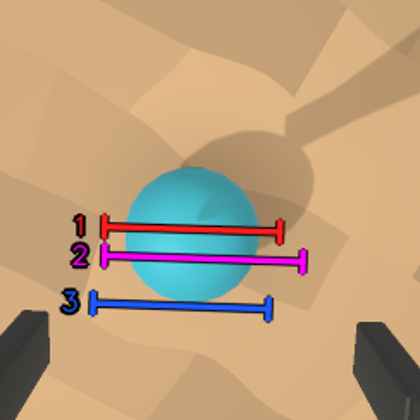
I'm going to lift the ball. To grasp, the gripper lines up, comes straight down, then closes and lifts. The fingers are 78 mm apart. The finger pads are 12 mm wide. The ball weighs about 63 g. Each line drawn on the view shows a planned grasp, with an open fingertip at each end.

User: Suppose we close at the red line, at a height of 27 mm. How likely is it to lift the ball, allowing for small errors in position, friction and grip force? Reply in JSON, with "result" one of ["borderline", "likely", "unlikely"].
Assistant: {"result": "likely"}
